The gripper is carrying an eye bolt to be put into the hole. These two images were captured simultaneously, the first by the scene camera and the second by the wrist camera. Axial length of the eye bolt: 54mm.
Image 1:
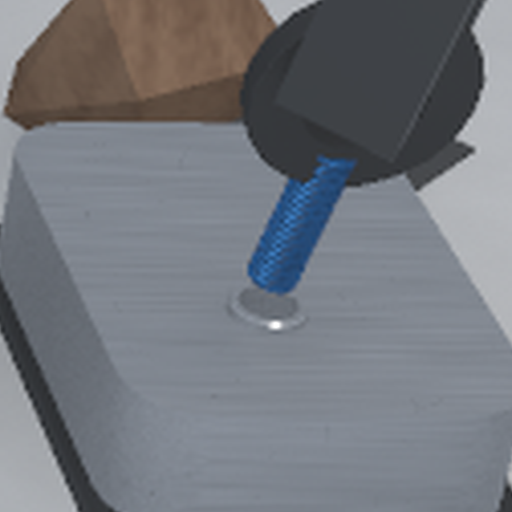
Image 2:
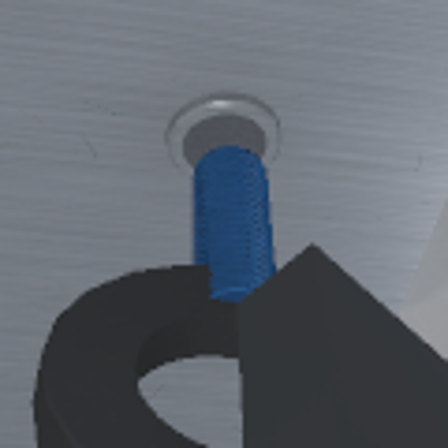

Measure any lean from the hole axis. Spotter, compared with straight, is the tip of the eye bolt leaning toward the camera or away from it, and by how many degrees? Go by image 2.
Away from the camera, 13°
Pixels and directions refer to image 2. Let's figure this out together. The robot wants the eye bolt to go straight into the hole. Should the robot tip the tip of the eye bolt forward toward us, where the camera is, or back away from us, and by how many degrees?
Forward toward us, 13 degrees.
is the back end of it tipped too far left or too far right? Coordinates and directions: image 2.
left
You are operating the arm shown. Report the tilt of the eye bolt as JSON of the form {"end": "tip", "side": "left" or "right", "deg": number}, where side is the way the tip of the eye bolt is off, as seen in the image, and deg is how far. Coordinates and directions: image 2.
{"end": "tip", "side": "right", "deg": 2}
